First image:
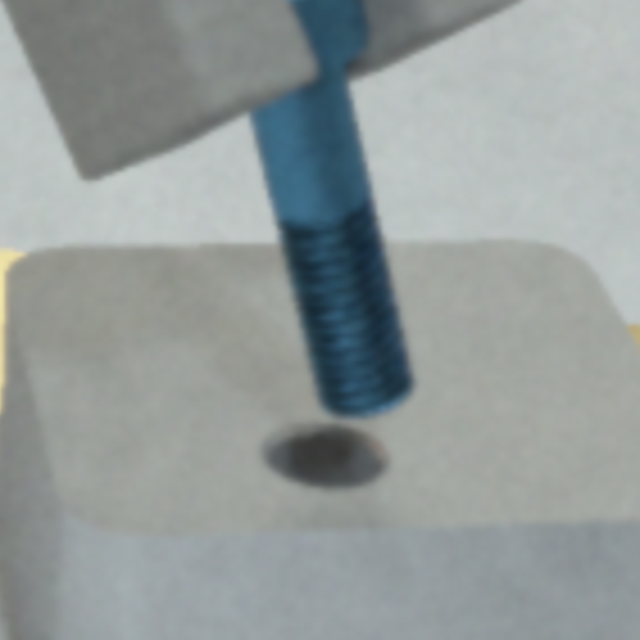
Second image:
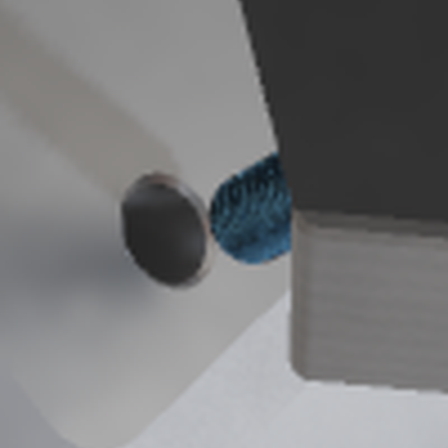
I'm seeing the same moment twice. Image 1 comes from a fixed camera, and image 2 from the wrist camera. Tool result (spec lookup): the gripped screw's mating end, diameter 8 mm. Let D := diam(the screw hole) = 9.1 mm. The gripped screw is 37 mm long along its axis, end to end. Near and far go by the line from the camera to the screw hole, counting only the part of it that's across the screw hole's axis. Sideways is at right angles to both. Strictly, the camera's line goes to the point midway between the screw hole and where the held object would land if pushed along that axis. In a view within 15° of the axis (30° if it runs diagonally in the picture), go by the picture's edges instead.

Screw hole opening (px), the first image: (325, 455)
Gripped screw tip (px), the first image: (367, 395)
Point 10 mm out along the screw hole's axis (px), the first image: (337, 346)
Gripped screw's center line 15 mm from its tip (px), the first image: (328, 227)
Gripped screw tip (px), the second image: (249, 219)
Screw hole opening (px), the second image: (169, 231)
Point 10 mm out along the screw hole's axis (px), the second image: (238, 194)
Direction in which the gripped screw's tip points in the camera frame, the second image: [-0.39, 0.00, 0.92]
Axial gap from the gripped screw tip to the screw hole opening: 7 mm
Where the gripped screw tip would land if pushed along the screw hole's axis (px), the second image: (200, 244)
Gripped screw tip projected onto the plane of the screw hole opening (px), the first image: (358, 471)
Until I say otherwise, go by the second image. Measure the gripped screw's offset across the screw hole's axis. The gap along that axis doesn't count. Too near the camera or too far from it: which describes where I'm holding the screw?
Too far from it.
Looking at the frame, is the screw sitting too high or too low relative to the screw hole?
Too low
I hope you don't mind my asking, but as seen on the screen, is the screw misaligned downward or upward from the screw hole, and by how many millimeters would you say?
Downward, 2 mm
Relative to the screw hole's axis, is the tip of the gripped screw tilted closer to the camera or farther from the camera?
Farther
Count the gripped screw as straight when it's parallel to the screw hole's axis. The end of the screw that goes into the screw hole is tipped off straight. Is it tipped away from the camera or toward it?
away
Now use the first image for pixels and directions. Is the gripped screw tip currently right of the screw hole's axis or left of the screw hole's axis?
Right
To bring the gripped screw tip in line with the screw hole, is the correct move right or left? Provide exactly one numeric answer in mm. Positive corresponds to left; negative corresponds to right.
3
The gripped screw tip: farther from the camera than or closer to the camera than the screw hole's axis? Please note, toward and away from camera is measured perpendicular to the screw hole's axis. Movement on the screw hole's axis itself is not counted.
Closer
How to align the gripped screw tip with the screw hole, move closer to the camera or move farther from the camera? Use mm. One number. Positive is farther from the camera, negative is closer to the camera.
2
